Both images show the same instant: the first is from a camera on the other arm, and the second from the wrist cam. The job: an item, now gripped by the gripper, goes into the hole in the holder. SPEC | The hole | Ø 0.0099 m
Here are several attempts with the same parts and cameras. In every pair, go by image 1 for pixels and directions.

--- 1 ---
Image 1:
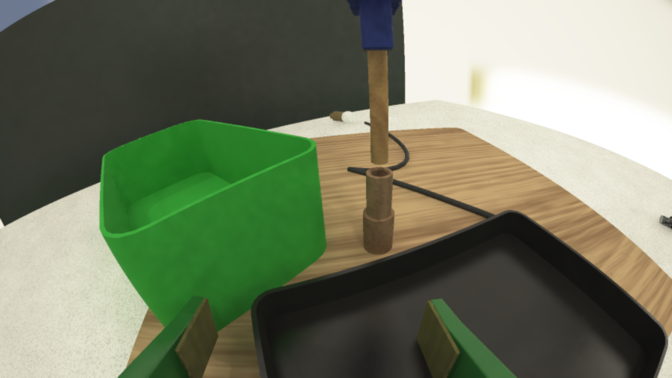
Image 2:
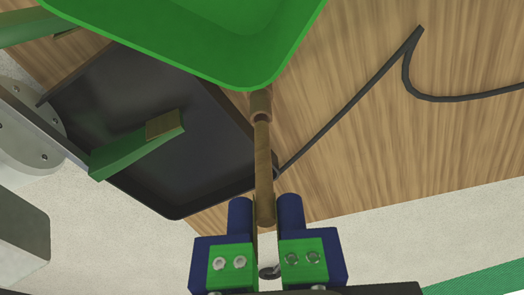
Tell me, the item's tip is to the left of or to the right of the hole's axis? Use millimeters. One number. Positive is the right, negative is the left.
0
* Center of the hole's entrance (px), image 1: (379,171)

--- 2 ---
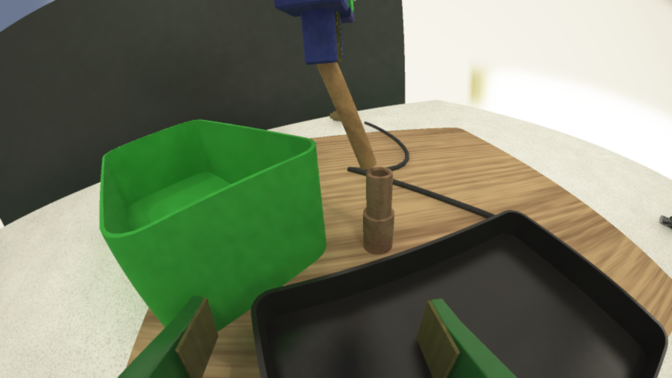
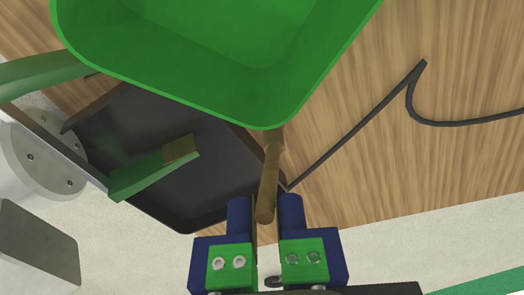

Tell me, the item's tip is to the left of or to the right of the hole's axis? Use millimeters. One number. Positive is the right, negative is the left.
-6
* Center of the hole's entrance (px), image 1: (379,171)

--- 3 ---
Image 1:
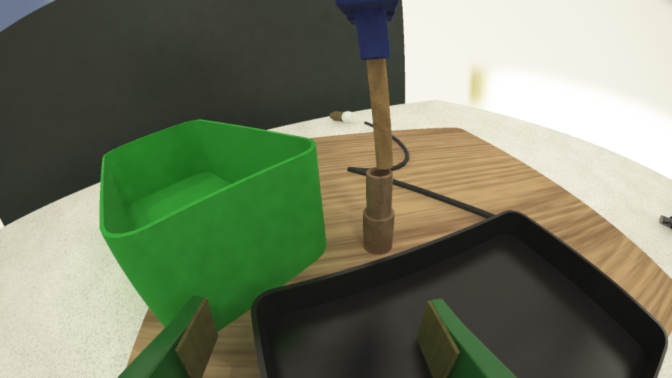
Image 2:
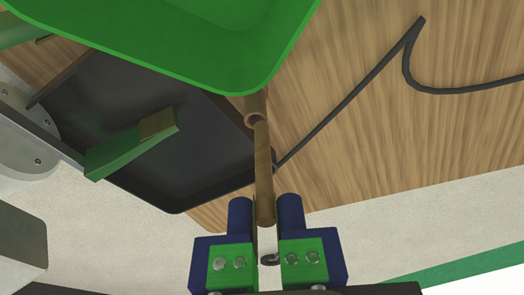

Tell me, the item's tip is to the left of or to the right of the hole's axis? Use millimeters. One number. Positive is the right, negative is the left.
3
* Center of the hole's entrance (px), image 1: (379,171)

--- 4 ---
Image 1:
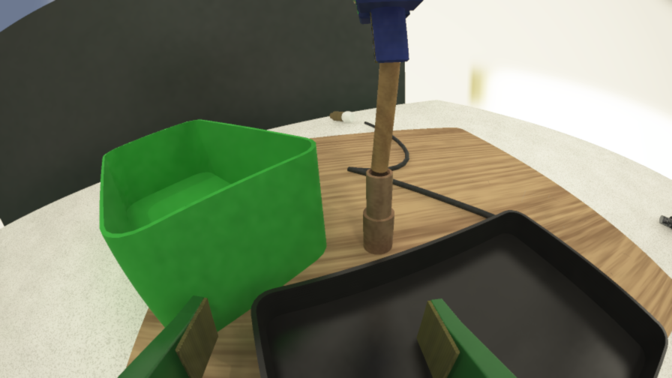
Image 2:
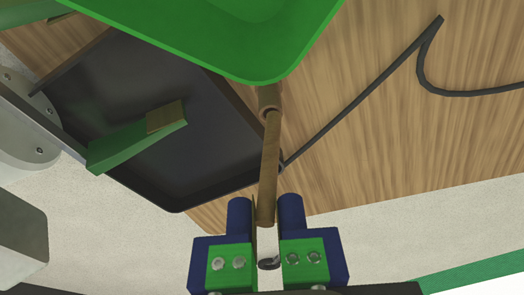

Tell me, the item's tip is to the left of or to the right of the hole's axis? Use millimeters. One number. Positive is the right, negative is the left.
0
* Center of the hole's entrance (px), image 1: (379,171)

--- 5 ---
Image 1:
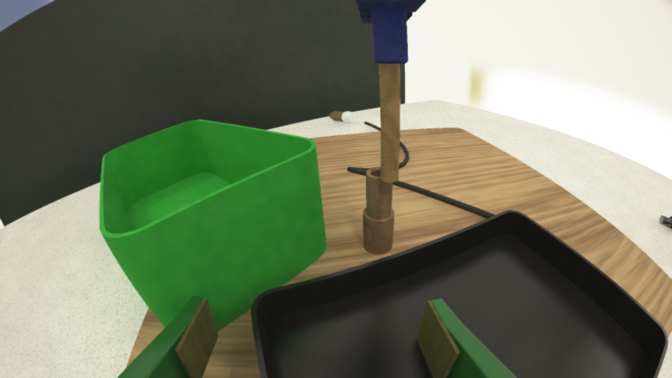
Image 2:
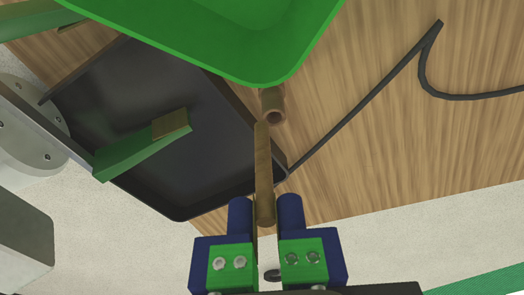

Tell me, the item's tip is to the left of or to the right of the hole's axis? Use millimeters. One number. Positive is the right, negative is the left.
6
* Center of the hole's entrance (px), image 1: (379,171)

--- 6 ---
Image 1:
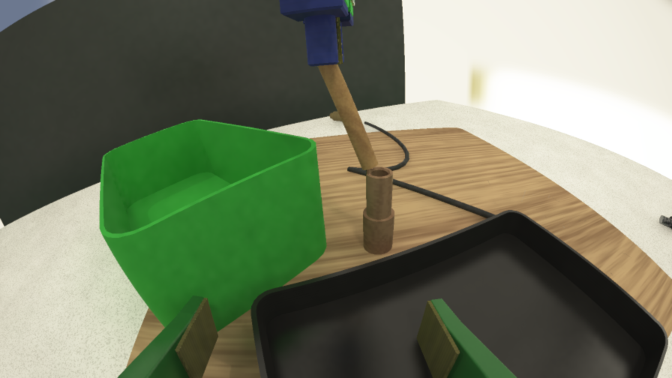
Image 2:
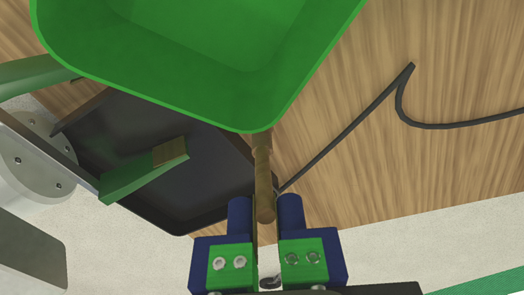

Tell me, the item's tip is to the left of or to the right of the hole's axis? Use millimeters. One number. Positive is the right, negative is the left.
-5
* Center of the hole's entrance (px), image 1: (379,171)
